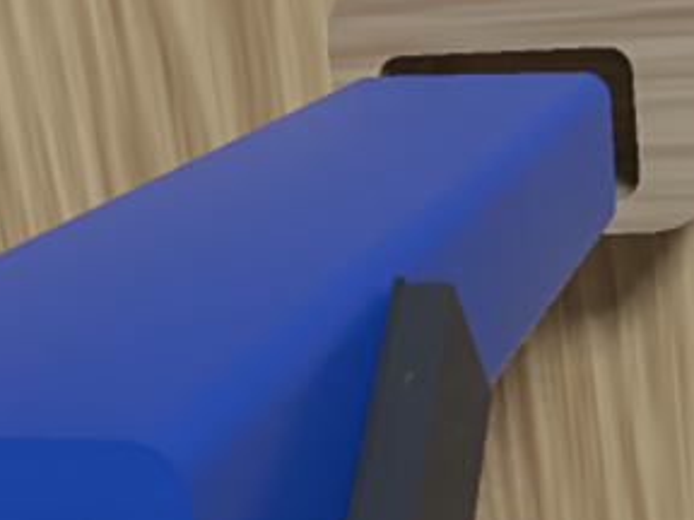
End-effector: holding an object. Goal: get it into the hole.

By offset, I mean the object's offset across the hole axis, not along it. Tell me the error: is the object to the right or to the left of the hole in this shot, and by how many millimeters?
To the left, 1 millimeter
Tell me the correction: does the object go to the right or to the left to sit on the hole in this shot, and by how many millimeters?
To the right, 1 millimeter
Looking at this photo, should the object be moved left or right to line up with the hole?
It should be moved right.
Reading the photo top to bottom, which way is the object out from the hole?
Toward the bottom
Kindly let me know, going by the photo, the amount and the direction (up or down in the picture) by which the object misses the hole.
Down, 1 mm
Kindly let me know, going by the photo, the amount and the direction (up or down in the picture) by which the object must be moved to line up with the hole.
Up, 1 mm
